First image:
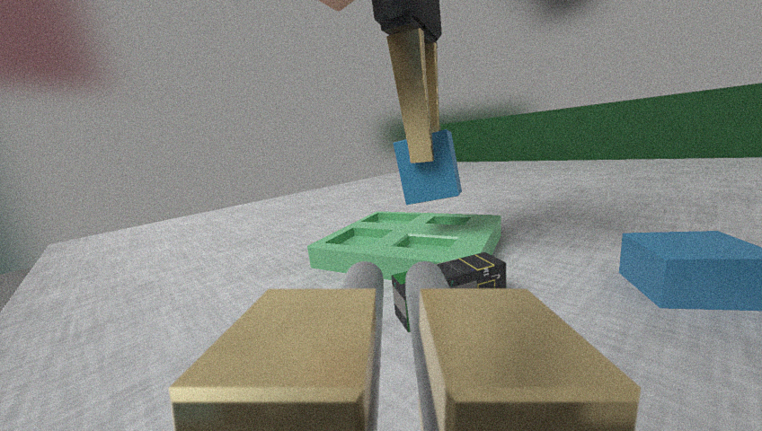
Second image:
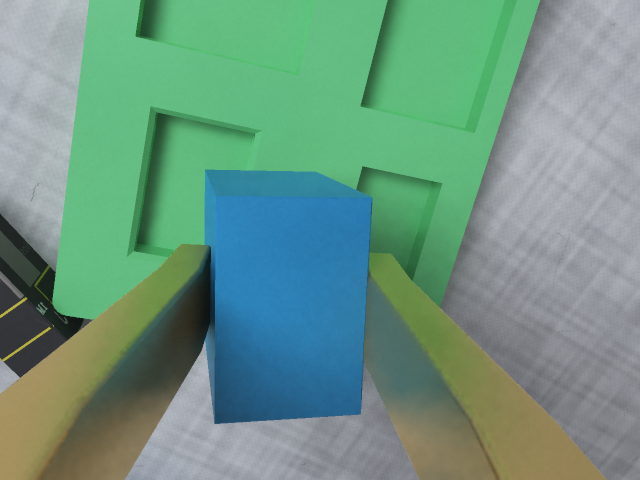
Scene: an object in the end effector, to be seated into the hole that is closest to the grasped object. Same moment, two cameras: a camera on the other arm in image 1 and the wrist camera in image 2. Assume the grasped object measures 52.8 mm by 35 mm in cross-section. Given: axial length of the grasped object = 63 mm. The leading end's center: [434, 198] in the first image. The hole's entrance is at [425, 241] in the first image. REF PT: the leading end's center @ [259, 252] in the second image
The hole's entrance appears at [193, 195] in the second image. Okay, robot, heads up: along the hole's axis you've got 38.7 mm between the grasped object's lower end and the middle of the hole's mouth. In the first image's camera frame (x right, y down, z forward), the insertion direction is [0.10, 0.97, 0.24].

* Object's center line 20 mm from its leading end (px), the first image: [431, 179]
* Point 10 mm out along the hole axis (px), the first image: [424, 231]
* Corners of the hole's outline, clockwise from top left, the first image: [393, 245], [408, 234], [456, 237], [446, 250]
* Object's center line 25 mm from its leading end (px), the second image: [270, 271]
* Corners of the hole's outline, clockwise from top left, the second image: [155, 113], [255, 134], [227, 269], [132, 253]
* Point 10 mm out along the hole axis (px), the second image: [191, 202]
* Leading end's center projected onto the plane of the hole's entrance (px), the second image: [255, 216]
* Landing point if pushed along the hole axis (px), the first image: [436, 234]
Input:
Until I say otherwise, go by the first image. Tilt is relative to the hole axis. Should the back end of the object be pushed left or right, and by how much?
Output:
Right, 7°
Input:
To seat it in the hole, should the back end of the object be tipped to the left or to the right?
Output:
right
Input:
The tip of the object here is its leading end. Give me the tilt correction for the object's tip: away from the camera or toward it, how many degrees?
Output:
Away from the camera, 6°
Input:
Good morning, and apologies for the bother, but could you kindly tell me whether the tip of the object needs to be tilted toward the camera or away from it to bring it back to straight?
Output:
Away
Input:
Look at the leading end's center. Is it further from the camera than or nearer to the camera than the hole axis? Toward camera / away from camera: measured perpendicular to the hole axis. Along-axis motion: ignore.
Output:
Further
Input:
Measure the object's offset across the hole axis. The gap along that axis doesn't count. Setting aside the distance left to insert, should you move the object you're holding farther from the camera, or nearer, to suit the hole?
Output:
Nearer
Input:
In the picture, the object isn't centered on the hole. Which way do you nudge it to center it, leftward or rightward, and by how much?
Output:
Leftward, 12 mm
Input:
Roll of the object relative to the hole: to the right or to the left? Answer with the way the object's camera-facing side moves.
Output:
Right
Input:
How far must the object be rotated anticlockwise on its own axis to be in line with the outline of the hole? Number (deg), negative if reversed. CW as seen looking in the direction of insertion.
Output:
-10
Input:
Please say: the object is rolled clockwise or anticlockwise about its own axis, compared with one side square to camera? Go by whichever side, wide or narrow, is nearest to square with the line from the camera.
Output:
Clockwise
